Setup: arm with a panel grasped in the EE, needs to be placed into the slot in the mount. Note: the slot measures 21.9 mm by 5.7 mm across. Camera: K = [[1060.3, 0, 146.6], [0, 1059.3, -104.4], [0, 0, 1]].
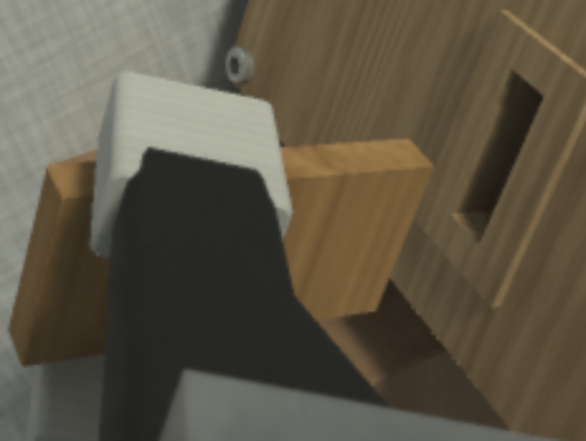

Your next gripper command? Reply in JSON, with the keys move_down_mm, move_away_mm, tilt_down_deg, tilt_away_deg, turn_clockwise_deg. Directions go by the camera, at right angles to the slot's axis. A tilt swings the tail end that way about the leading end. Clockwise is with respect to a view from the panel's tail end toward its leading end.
{"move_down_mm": -6.7, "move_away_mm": -3.3, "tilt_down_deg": 0, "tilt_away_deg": 0, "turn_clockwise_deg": -1}
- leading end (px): (393, 226)
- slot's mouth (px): (495, 158)
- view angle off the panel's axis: 52 deg
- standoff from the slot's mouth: 14.3 mm
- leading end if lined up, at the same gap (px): (402, 164)
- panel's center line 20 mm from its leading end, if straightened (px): (247, 241)
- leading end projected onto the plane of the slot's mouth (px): (485, 216)
